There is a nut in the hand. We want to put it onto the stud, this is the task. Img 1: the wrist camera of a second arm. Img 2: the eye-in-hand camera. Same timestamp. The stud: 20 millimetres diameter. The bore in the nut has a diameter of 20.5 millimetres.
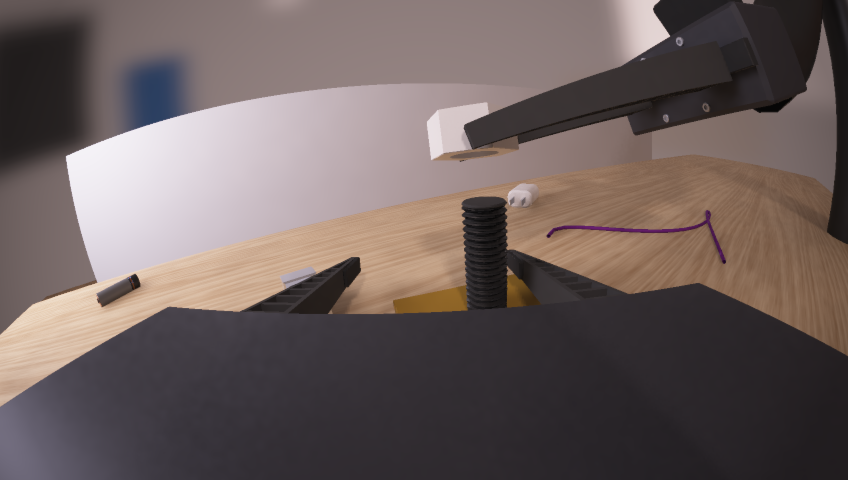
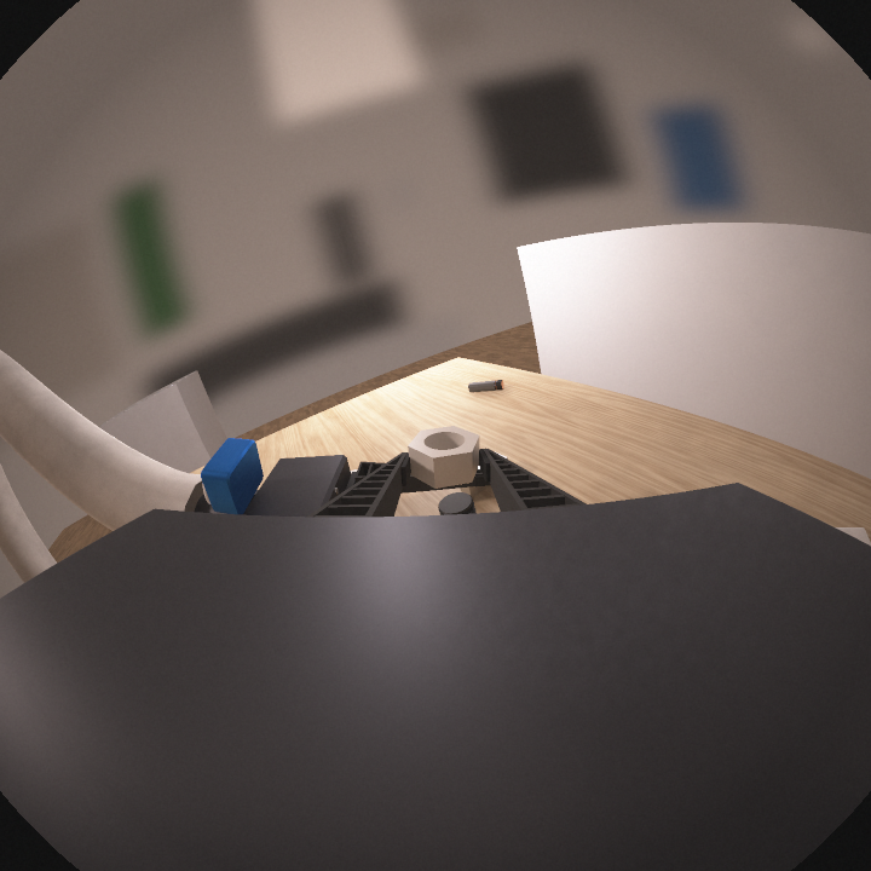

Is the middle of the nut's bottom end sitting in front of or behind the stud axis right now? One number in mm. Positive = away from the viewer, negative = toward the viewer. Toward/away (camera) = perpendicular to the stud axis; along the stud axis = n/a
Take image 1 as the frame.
-0.8

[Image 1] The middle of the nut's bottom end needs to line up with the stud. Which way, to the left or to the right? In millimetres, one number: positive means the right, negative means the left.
2.8

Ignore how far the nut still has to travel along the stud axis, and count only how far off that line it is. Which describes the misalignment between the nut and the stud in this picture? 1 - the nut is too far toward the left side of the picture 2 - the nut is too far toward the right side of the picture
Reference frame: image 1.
1

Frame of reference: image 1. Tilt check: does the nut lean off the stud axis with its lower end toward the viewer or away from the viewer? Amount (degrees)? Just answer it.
toward, 10.8°

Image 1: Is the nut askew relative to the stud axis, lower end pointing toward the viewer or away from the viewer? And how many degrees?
toward, 10.8°

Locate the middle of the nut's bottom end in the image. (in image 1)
(474, 154)

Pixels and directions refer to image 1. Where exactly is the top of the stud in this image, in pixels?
(483, 200)

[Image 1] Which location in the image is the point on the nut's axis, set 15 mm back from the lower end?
(469, 119)

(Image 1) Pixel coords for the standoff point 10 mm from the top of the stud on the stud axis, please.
(482, 177)

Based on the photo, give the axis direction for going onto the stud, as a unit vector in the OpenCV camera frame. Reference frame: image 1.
[0.10, 0.94, 0.32]

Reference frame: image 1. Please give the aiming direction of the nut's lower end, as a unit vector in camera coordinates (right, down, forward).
[0.11, 0.98, 0.13]

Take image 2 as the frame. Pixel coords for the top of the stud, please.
(455, 502)

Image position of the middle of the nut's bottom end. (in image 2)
(445, 469)

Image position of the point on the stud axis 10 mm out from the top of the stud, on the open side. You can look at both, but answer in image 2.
(450, 487)

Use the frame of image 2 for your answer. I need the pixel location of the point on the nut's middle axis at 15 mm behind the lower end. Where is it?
(444, 444)

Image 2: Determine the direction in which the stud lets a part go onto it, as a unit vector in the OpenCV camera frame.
[0.25, 0.87, 0.42]

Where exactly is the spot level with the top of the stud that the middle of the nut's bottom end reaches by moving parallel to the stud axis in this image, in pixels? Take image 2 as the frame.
(454, 499)

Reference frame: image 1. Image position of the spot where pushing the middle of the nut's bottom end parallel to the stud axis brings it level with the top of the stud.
(477, 201)

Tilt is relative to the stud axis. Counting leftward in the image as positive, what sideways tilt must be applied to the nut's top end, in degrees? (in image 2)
11.2°

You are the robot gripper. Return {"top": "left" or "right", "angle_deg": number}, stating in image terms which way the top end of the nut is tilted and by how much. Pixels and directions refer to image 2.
{"top": "right", "angle_deg": 11.2}
